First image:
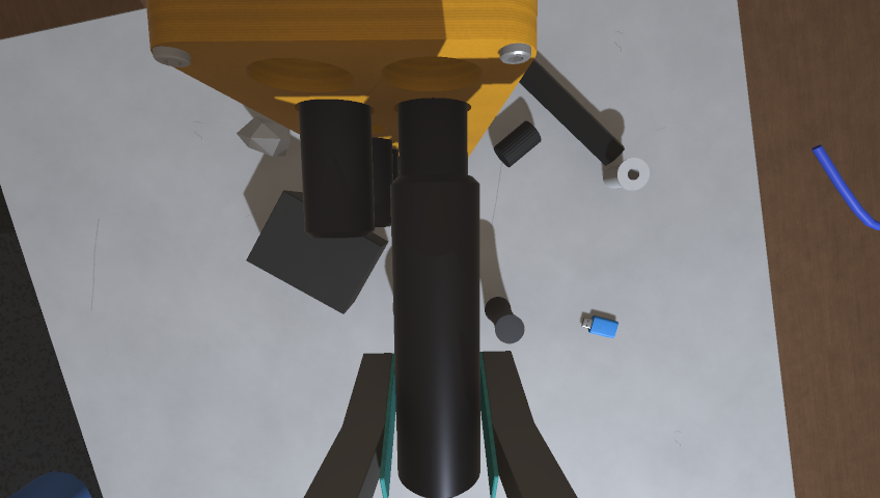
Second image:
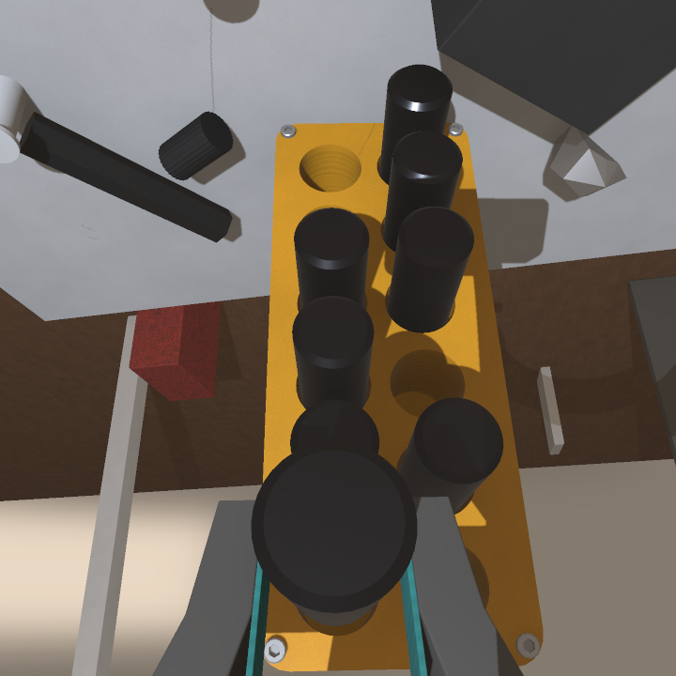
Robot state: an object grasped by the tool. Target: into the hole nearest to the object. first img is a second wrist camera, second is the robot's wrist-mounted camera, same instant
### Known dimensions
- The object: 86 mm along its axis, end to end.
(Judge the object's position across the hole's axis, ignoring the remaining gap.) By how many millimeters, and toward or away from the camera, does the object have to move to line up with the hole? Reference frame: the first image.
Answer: 0.8 mm toward the camera.
